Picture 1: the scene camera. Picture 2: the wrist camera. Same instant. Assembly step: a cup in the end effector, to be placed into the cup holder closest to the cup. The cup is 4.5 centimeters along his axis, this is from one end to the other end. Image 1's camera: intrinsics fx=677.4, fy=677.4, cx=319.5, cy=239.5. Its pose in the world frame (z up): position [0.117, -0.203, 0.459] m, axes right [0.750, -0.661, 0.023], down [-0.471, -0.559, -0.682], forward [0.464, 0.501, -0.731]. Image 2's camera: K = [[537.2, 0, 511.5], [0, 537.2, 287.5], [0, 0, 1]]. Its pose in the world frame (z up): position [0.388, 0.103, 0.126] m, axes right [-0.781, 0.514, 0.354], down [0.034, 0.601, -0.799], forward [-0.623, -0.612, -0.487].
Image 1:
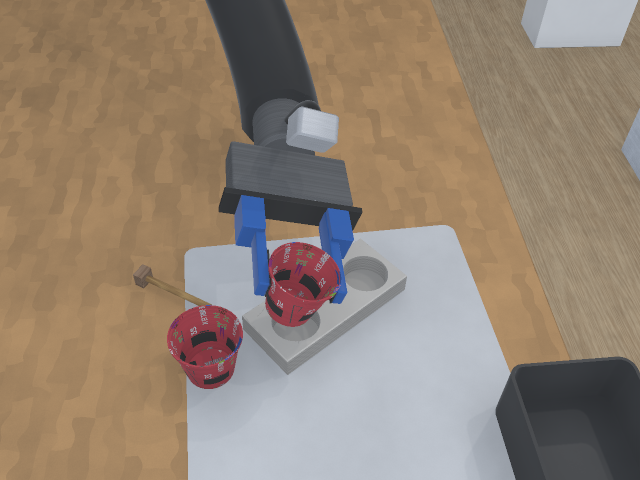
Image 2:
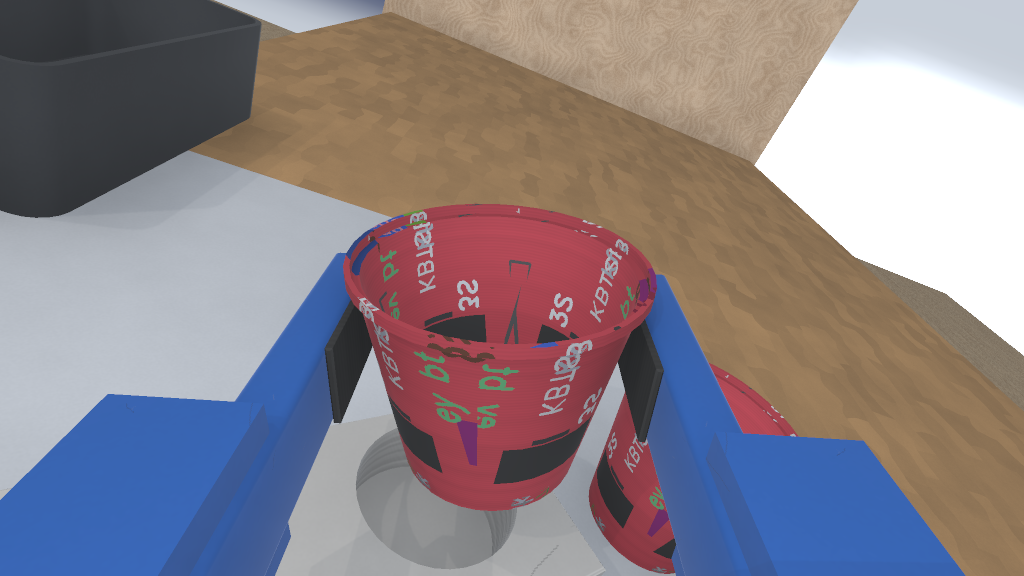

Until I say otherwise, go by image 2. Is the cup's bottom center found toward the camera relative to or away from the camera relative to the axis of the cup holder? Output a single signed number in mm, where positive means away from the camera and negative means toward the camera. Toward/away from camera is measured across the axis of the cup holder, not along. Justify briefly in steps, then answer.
Image 2: bottom at (490, 440), cup holder at (439, 487)
Image 1: bottom at (288, 306), cup holder at (295, 320)
Let g be the gap along the axis, d the offset away from image 2's camera, and s the offset to the right in image 2
s ≈ 5.6 mm
In image 2 it looks 13.4 mm out along the axis: 0.63 g + 0.77 d - 0.02 s = 13.4
In image 1 it looks 10.7 mm out along the axis: 0.59 g - 0.79 d + 0.14 s = 10.7
Solving: g = 19.2 mm, d = 1.8 mm
Answer: 1.8
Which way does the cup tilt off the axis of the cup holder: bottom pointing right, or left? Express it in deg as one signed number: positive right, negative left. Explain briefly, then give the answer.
Bottom at (490, 440)
30 mm back along its center line: (497, 327)
If it were straight, that would be at (541, 338)
The difference has a component of 43.9 px left
At about 5.12 px/mm, that's 43.9 / 5.12 = 8.6 mm
Its upper end leans asin(8.6 / 30) = 17° that way, so its bottom points right
Answer: 17
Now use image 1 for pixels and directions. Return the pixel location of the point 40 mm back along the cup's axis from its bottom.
(303, 275)
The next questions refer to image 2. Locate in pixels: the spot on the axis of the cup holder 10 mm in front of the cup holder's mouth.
(452, 460)
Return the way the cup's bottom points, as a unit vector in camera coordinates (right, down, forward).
[-0.07, 0.87, 0.49]
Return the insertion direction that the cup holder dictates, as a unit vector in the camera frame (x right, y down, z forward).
[-0.35, 0.80, 0.49]
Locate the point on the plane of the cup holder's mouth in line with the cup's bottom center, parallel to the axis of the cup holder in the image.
(463, 492)
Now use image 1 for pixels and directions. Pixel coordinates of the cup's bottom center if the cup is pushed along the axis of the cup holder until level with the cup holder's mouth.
(288, 321)
